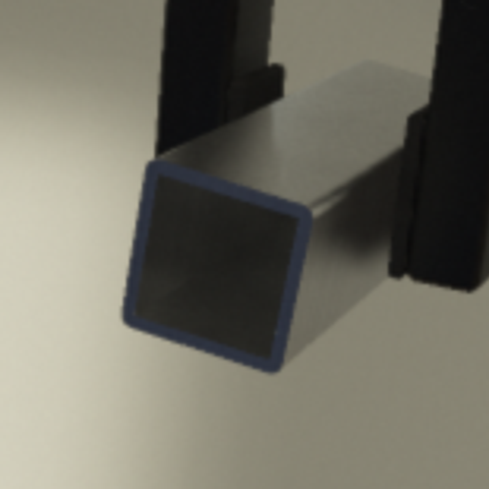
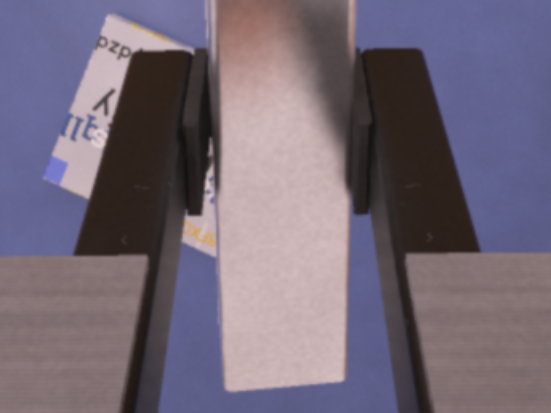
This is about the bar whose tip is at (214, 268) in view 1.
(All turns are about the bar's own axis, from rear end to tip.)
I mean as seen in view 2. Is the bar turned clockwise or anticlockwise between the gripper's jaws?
Anticlockwise

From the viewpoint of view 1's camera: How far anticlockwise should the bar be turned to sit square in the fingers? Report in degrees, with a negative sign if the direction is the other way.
6

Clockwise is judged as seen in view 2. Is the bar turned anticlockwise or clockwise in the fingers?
Anticlockwise

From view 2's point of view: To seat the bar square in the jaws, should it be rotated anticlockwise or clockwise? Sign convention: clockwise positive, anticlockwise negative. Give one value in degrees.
6
